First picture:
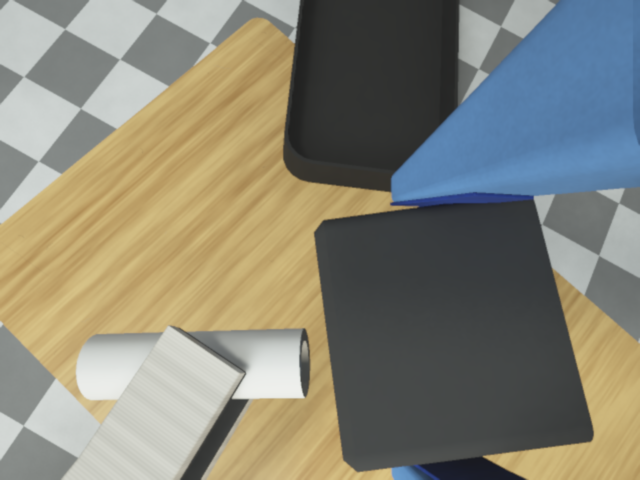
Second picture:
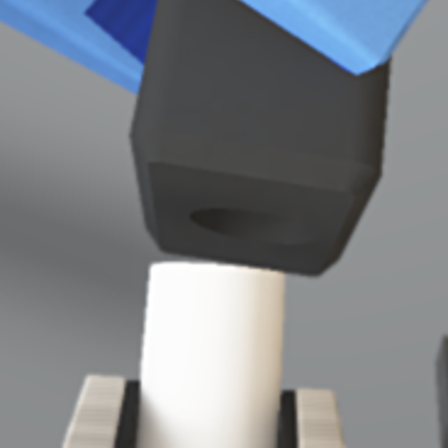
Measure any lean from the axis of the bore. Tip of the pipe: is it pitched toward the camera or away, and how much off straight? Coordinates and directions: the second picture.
Toward, 6°
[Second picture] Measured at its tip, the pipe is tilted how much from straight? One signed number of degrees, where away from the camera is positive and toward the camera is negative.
-6°
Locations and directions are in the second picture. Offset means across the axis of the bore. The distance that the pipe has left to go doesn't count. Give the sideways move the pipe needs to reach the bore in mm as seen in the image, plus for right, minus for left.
+3.3 mm
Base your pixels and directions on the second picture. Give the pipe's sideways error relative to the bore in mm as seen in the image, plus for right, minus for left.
-3.3 mm
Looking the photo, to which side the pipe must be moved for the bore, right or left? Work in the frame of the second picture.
Right
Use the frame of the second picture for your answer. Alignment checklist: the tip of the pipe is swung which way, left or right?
left
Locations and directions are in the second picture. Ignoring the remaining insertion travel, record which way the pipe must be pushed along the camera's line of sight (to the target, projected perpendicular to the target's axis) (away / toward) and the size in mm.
Away, 2.6 mm
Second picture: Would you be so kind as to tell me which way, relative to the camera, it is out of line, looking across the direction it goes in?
Toward the camera
